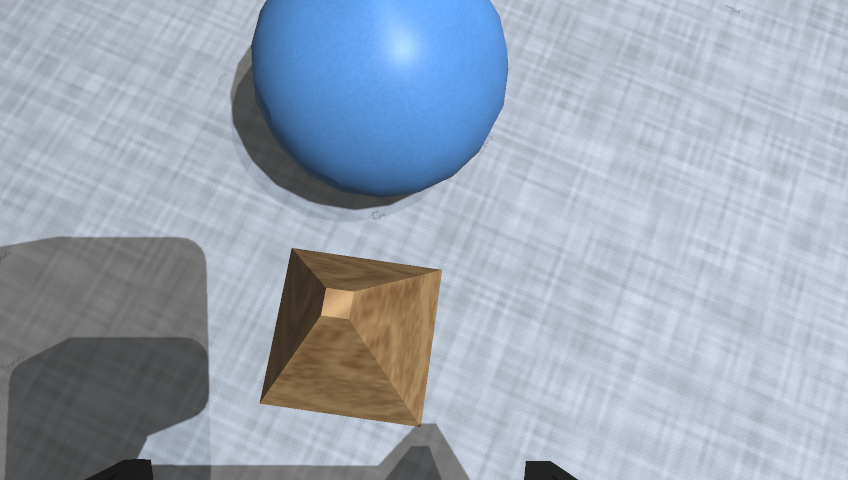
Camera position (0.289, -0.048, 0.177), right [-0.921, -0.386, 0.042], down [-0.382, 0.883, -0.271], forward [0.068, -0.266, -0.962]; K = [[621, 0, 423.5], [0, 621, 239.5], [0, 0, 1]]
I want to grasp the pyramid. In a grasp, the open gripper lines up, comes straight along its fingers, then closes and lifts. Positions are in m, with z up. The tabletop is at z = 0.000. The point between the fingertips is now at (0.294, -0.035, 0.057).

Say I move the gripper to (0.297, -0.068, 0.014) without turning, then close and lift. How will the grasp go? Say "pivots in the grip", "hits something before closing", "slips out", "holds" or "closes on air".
holds
